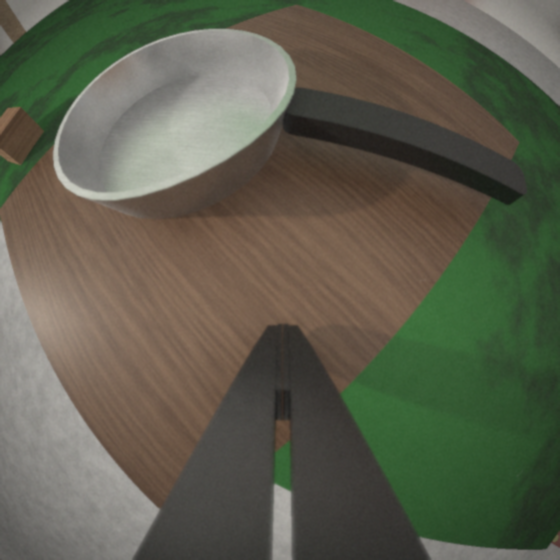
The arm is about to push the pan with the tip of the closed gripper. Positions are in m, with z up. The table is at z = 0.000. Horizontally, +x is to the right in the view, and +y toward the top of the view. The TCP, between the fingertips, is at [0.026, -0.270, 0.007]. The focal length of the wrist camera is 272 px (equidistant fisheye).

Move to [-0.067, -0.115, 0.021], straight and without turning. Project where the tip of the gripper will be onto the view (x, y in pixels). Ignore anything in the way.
[142, 84]

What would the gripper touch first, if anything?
The pan
